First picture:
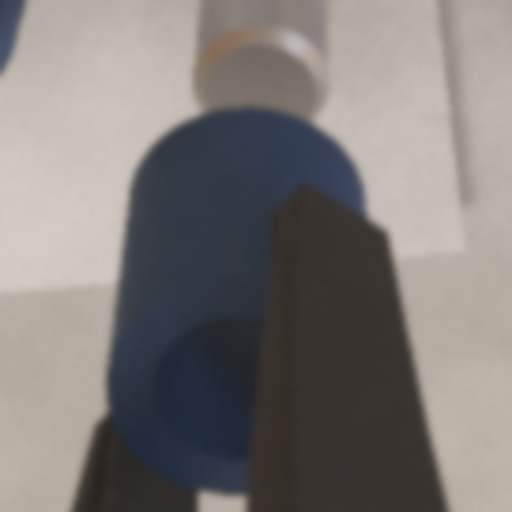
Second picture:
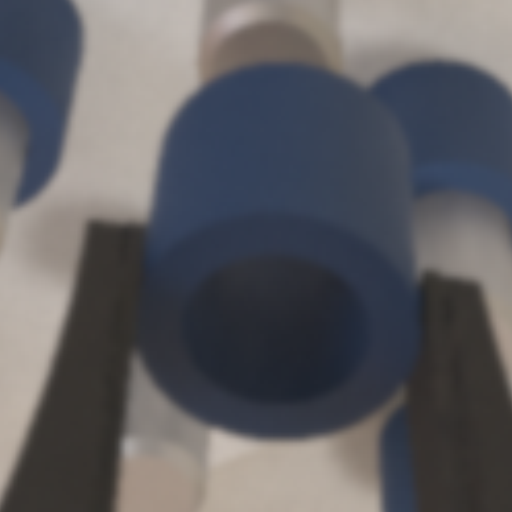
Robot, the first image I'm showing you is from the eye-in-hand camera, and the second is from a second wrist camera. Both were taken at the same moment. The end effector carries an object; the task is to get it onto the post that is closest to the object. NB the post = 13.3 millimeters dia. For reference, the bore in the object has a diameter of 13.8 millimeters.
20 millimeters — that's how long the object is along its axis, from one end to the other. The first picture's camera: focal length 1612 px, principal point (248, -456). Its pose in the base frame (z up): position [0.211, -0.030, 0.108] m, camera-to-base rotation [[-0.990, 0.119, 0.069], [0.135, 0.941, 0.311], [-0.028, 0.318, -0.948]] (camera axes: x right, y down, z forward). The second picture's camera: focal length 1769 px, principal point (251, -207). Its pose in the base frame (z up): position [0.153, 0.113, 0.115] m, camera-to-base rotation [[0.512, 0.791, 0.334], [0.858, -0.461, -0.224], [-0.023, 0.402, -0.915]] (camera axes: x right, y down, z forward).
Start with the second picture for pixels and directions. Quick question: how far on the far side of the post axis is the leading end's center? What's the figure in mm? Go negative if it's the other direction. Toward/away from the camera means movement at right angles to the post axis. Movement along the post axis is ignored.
0
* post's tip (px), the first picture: (260, 92)
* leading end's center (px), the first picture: (247, 205)
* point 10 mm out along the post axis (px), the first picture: (257, 163)
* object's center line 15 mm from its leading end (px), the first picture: (244, 337)
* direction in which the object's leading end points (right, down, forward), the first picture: [0.01, -0.30, 0.95]
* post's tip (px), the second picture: (269, 71)
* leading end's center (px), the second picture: (284, 167)
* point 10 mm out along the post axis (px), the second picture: (267, 135)
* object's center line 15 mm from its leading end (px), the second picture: (278, 285)
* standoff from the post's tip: 14 mm
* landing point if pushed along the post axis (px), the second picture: (285, 75)
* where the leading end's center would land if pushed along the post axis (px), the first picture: (251, 102)
